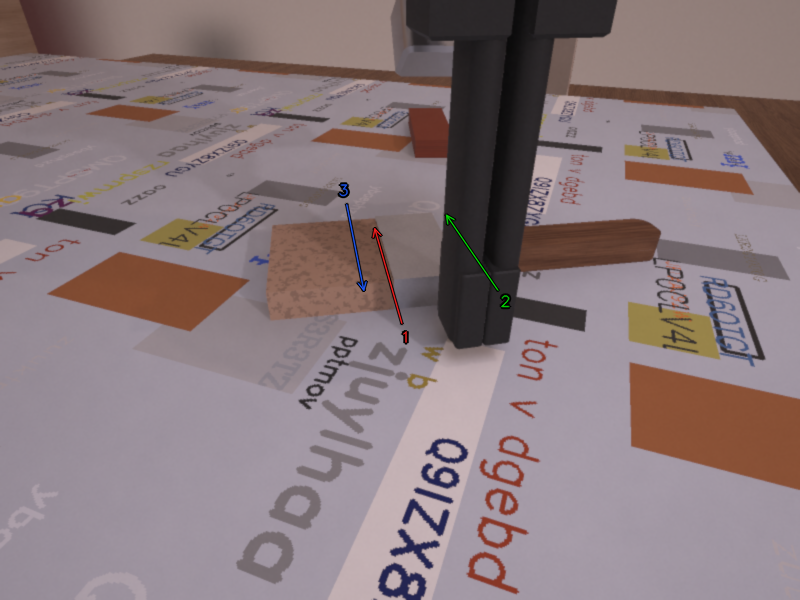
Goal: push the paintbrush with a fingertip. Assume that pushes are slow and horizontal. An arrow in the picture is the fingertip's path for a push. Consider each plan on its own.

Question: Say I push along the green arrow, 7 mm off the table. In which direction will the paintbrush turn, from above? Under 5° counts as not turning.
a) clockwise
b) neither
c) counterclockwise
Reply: c

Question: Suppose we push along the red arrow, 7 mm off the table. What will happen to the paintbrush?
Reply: It slides, and turns clockwise by about 35° (seen from above).
